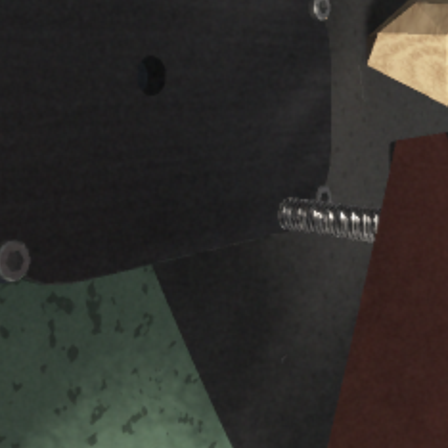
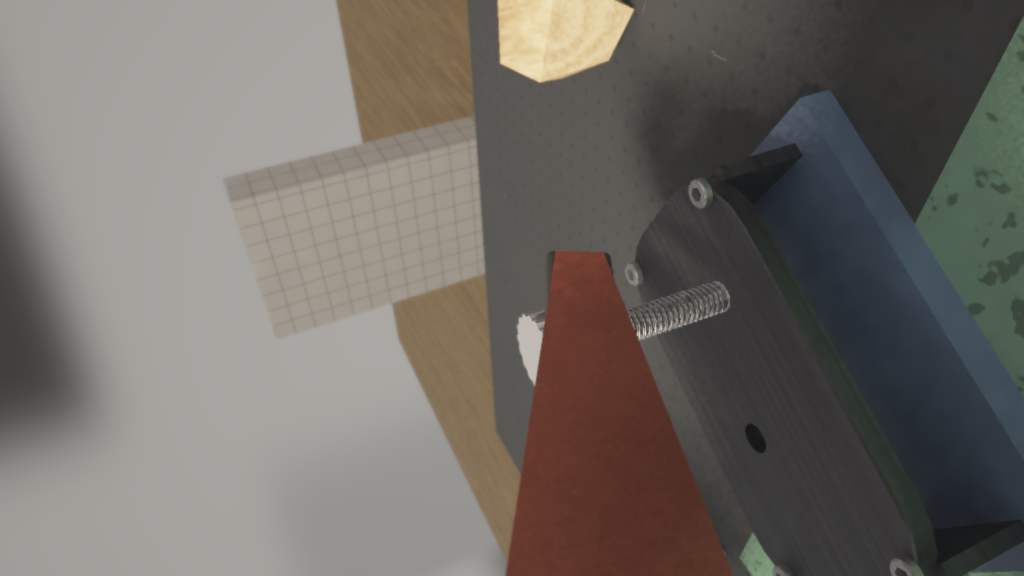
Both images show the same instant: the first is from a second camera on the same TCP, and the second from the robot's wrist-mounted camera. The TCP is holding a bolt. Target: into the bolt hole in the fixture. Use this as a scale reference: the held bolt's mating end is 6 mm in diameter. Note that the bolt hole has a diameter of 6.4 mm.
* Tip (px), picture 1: [286, 213]
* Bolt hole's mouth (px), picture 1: [151, 75]
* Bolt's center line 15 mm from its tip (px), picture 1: [358, 223]
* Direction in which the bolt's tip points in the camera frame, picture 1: [-0.86, -0.08, 0.50]
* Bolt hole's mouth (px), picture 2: [755, 438]
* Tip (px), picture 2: [720, 296]
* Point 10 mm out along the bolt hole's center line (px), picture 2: [714, 456]
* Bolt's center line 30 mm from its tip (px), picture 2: [573, 343]
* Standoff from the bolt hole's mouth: 7 mm
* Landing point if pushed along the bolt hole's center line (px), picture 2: [753, 284]
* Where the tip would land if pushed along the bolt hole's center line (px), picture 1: [255, 210]
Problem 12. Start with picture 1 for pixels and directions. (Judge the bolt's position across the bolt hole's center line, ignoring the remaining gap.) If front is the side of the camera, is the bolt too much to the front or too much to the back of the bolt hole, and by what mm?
Too much to the back, 27 mm.
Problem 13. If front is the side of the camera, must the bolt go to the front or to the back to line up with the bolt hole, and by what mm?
To the front, 27 mm.
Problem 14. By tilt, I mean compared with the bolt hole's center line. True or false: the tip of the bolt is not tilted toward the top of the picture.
False
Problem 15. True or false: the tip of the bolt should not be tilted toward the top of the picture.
True
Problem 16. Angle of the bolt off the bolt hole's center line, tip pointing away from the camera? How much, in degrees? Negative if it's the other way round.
-2
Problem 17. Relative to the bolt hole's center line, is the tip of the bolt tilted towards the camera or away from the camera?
Towards
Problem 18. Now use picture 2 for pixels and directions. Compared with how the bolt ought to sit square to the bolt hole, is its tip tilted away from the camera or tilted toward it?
Away from the camera
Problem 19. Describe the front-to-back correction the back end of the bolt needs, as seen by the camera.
Leaning away from the camera
